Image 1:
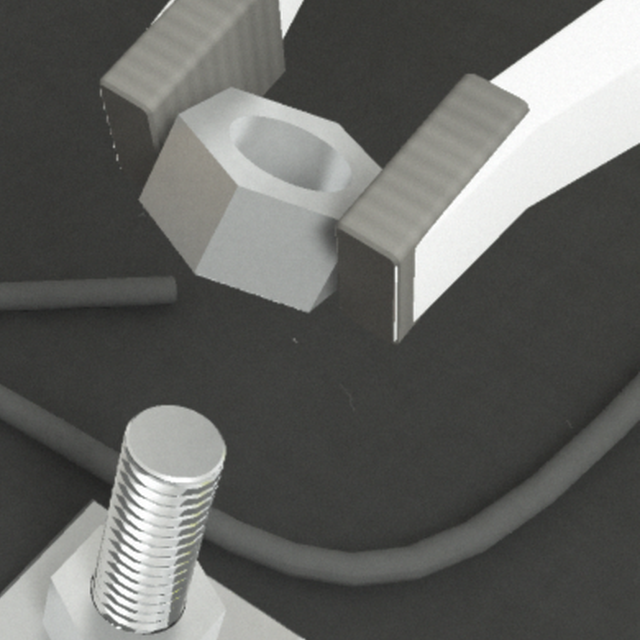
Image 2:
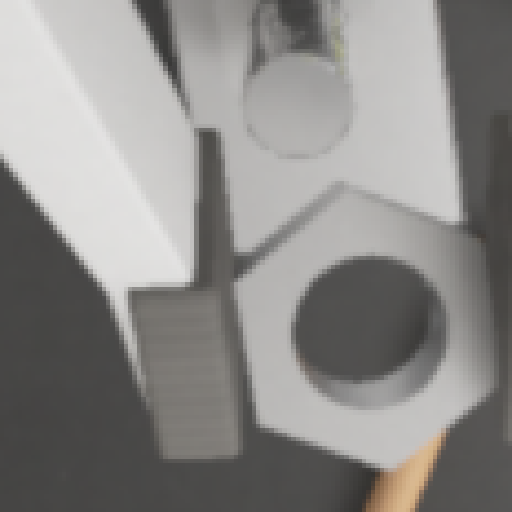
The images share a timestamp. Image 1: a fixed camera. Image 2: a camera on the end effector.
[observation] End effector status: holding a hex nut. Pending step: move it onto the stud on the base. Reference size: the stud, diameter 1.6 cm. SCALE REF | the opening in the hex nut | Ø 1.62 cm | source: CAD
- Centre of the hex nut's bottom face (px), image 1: (246, 238)
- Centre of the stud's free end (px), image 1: (175, 441)
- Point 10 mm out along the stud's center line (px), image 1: (186, 397)
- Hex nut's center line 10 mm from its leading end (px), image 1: (278, 176)
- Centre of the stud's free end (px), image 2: (297, 108)
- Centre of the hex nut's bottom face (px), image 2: (358, 311)
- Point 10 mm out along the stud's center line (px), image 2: (297, 131)
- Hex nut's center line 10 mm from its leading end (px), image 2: (367, 327)
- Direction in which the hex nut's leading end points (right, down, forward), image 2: [-0.06, -0.21, 0.98]
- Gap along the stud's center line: 51 mm
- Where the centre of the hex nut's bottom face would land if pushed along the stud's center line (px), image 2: (347, 154)
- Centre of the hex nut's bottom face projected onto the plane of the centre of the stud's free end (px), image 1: (180, 491)
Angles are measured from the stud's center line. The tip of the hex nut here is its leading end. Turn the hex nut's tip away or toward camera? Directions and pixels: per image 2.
toward
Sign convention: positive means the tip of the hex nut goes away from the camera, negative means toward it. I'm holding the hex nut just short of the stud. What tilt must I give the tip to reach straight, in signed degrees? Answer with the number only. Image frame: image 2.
-16
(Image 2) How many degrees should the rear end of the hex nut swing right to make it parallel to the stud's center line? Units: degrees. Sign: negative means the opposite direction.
-4
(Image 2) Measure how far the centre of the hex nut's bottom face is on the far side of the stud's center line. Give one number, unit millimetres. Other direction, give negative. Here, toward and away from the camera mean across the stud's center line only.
7
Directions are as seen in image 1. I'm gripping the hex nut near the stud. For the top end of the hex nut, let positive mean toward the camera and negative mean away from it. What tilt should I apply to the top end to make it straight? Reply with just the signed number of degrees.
12
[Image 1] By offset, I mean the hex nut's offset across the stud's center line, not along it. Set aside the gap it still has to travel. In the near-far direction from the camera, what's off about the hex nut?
It's too near the camera.
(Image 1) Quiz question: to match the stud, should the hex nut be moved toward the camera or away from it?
Away from it
